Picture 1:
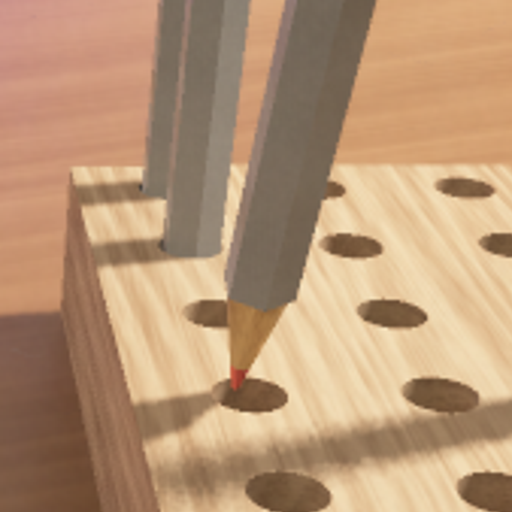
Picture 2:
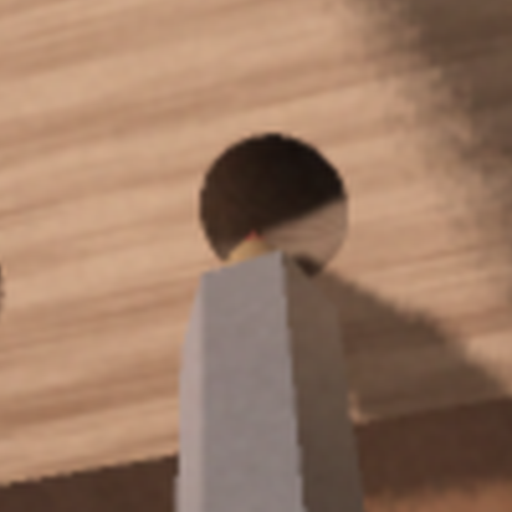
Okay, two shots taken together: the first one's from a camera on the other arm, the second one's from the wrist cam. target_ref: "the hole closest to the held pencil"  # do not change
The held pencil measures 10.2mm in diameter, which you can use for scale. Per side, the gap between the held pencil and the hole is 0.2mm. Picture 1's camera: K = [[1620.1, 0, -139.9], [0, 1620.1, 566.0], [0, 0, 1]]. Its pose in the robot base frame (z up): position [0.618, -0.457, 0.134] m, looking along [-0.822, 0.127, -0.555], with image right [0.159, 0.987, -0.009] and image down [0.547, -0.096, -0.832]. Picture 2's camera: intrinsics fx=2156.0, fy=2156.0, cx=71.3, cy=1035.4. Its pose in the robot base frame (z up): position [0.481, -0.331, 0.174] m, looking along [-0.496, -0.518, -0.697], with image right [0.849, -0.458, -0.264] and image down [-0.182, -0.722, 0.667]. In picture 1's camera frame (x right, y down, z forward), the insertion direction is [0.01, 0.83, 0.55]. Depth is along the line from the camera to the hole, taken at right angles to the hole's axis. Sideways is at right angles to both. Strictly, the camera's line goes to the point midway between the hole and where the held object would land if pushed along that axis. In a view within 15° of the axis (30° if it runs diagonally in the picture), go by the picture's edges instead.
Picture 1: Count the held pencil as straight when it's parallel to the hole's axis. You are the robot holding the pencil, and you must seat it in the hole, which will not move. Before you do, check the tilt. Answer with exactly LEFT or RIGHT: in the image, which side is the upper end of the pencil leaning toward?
RIGHT
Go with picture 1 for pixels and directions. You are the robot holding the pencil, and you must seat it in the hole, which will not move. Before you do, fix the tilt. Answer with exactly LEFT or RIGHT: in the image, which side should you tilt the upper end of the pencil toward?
LEFT
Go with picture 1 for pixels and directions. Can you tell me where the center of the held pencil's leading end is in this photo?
x=235, y=386
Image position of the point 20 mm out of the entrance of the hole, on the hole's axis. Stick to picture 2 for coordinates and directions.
x=210, y=339
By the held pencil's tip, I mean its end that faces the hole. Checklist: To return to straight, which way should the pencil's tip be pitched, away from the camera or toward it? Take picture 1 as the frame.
The tip should be pitched 13° toward the camera.
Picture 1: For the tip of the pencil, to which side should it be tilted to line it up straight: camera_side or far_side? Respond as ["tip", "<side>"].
["tip", "camera_side"]
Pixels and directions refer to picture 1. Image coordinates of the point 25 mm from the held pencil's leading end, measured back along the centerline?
x=271, y=238
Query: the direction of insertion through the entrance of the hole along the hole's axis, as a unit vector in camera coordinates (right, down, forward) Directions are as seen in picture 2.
[0.26, -0.67, 0.70]
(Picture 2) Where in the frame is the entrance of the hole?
x=273, y=211
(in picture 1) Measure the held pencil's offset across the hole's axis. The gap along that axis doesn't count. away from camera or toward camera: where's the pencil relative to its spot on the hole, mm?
away from camera, 1.4 mm
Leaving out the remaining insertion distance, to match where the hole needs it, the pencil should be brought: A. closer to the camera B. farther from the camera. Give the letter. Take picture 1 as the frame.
A
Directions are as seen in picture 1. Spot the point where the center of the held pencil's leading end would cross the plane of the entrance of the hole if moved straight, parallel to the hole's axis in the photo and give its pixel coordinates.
x=235, y=388
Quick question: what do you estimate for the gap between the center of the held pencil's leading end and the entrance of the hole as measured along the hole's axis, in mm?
0.3 mm
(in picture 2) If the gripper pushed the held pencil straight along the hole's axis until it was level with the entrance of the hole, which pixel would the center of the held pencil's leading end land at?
x=254, y=239
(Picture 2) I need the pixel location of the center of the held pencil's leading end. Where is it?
x=253, y=241
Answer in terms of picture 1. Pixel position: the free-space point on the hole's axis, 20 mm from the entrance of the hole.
x=268, y=259
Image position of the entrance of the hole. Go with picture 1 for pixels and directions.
x=249, y=394
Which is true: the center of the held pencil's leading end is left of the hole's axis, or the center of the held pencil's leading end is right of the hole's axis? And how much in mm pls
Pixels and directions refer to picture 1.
Left, 2.0 mm
